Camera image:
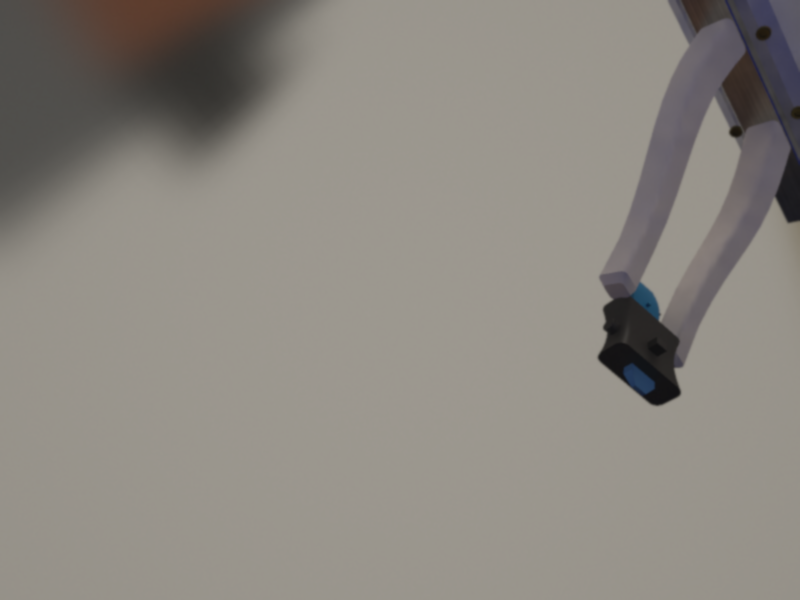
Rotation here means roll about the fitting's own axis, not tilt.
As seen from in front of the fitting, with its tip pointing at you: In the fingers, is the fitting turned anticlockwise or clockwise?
Anticlockwise
